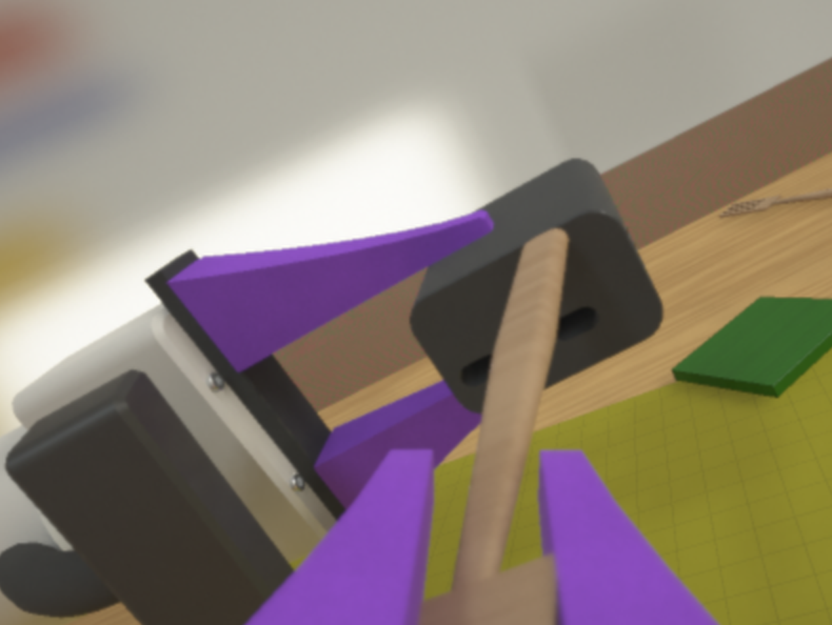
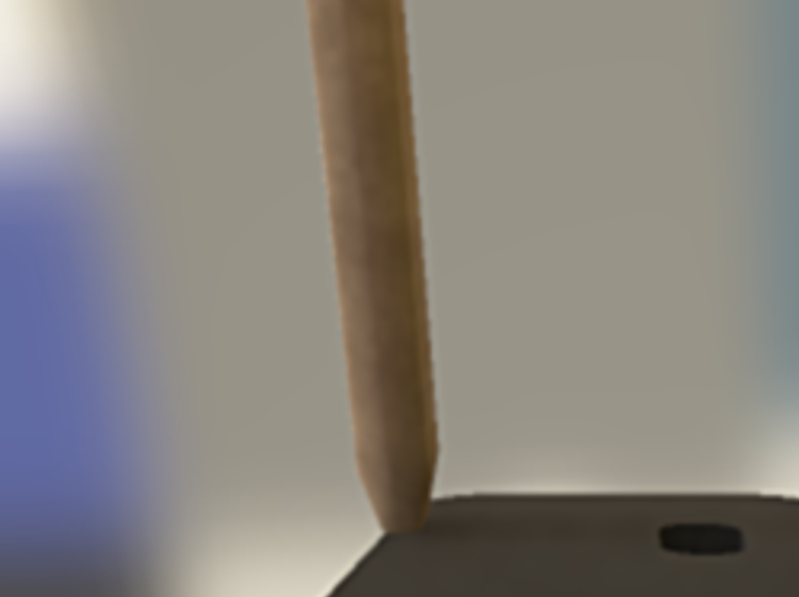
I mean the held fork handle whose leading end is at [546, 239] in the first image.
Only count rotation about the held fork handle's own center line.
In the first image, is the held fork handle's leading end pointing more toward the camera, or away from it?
away

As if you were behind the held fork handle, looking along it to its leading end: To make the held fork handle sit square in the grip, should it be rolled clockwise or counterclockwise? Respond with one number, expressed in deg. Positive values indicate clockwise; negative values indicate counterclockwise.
32.1

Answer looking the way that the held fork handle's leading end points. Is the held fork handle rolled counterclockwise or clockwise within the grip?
counterclockwise

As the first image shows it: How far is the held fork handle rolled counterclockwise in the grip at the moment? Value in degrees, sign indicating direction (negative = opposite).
32.1

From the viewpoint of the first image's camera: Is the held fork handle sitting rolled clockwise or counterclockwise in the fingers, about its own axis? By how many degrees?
counterclockwise, 32.1°
